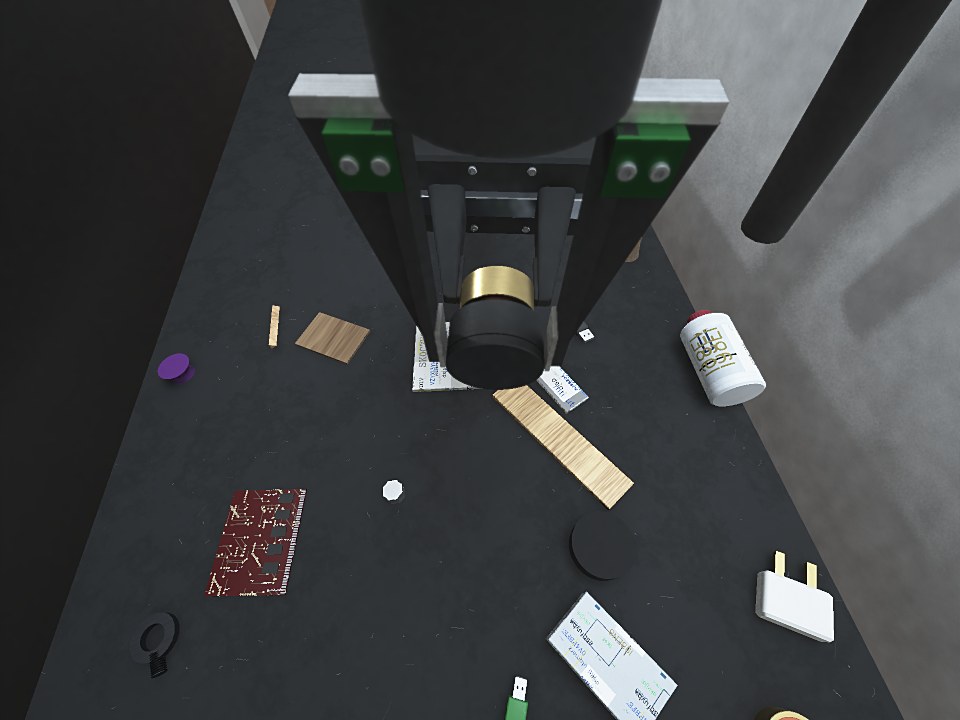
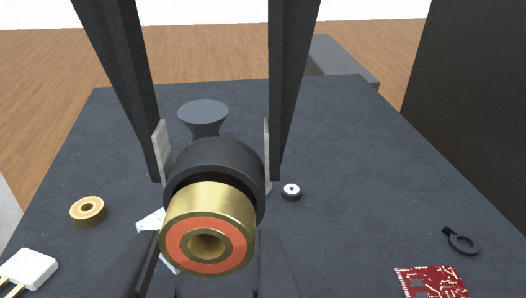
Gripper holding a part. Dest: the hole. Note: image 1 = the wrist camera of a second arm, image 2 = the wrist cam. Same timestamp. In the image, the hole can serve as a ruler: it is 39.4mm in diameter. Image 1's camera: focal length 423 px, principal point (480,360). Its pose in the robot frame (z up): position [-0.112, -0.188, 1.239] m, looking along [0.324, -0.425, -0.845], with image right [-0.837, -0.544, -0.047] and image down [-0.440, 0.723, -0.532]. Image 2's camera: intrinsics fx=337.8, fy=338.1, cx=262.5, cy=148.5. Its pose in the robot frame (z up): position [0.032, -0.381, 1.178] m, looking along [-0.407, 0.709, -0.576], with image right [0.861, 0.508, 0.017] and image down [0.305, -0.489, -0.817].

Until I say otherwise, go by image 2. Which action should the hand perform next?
It's lined up and straight, so slide it straight in.
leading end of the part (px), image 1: (496,317)
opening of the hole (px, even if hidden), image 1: (496,327)
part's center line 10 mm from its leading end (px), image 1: (497,301)
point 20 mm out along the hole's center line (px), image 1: (497,295)
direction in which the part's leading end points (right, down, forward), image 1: [-0.05, 0.87, -0.49]
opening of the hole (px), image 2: (214,206)
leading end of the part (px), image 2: (212,216)
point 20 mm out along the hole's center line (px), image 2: (207,239)
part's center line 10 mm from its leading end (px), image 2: (208,232)
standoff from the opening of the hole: 6.4 mm
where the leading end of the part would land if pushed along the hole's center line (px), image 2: (214,206)
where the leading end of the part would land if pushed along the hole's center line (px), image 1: (496,327)
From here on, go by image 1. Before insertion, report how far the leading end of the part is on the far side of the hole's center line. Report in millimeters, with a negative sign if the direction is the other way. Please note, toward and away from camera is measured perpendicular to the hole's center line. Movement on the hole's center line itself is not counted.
0.0
